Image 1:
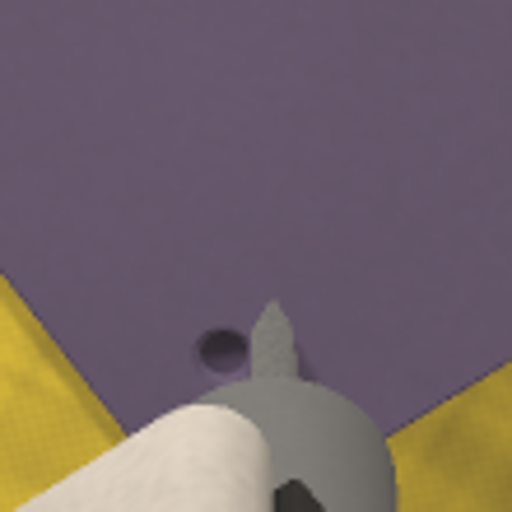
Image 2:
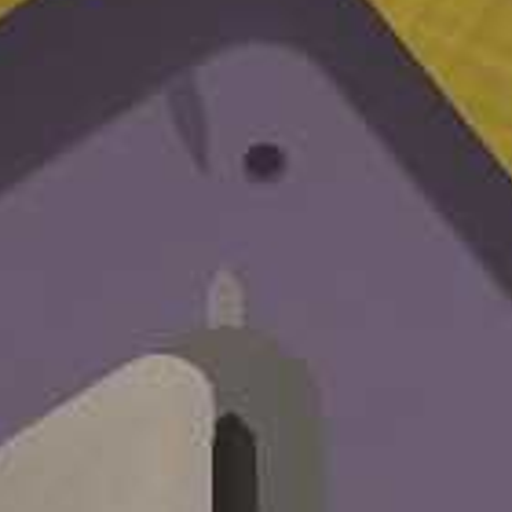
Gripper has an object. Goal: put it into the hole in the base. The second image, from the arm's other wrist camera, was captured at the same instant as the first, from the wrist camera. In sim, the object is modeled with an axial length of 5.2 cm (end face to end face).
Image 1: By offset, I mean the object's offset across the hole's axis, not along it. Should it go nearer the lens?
No
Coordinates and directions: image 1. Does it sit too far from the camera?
No.
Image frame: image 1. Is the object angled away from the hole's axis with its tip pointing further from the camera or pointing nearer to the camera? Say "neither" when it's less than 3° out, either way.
Nearer
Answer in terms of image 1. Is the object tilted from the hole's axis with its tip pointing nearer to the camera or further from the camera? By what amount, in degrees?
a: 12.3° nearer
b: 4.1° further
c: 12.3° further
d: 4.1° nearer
d
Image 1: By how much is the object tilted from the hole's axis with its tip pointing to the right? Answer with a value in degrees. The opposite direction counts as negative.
-4.0
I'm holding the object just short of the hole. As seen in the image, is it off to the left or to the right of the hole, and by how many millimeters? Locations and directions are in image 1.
To the right, 2.0 mm
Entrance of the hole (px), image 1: x=223, y=356
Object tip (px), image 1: x=273, y=302
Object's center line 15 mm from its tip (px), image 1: x=272, y=477
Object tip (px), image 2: x=224, y=268
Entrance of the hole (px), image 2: x=264, y=163
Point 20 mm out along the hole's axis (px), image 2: x=291, y=360
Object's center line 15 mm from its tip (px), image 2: x=224, y=405
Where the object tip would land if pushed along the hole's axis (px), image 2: x=220, y=231
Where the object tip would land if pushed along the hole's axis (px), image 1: x=277, y=267
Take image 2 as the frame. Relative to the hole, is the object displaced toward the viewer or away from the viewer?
Away from the viewer
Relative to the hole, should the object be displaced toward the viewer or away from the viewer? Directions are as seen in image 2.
Toward the viewer
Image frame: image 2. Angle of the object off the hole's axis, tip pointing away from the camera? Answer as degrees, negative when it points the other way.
5.0
